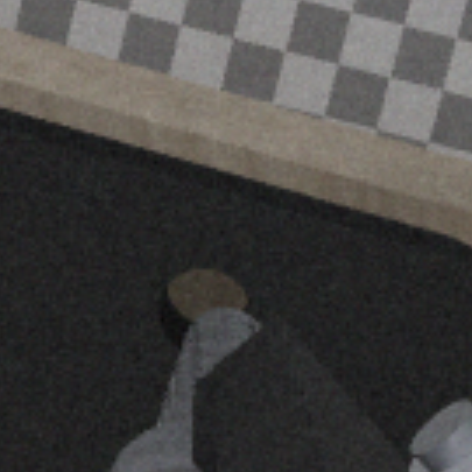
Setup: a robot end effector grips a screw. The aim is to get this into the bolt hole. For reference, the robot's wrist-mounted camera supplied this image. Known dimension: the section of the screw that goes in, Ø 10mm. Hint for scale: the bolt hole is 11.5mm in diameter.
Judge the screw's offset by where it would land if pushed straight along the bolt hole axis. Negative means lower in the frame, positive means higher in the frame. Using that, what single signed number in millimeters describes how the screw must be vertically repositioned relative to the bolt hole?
+1.2 mm

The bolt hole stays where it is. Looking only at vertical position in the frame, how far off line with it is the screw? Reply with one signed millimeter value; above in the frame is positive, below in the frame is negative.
-1.2 mm

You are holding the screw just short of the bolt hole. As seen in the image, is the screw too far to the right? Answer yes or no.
Yes

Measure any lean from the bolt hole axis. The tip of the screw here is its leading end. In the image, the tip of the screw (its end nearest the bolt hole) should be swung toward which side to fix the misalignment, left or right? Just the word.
left

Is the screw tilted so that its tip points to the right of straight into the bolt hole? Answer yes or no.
yes

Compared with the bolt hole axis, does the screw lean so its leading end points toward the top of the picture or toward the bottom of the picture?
up

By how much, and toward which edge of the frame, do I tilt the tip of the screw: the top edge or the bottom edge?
4.8° toward the bottom edge
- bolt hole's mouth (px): (203, 314)
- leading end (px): (226, 345)
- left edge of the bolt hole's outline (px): (157, 314)
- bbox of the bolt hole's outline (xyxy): [158, 269, 249, 359]
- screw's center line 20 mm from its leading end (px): (211, 405)
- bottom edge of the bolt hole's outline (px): (203, 359)
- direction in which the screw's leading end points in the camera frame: [0.10, -0.22, 0.97]
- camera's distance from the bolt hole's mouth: 22.5 cm

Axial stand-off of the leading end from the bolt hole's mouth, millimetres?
Can't tell exactly when looking along the axis: about 4 to 27 mm. A side view would settle it.
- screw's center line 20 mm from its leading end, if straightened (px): (221, 390)
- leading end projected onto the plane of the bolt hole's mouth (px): (228, 324)
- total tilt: 5.6 degrees
